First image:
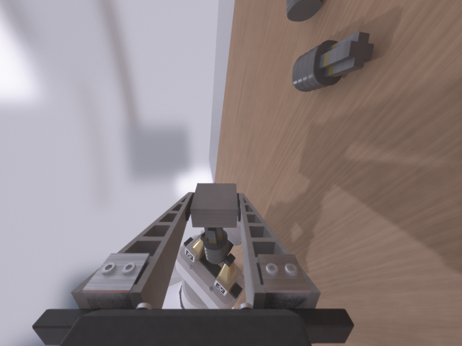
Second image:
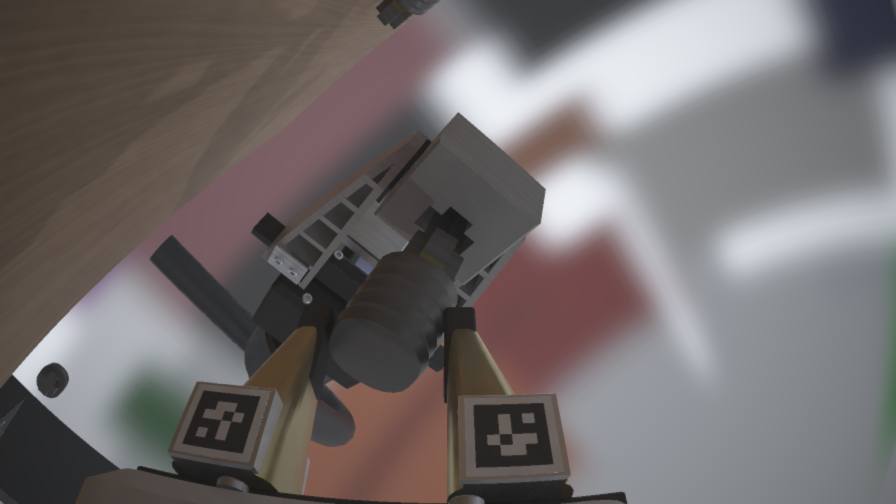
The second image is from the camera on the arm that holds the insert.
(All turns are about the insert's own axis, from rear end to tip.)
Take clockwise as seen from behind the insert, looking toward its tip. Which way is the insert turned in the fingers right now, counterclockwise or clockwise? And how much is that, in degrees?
28° clockwise

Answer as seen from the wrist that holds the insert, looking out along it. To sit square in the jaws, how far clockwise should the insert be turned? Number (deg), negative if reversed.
-28

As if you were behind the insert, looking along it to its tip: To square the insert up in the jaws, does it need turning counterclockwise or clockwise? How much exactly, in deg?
28° counterclockwise
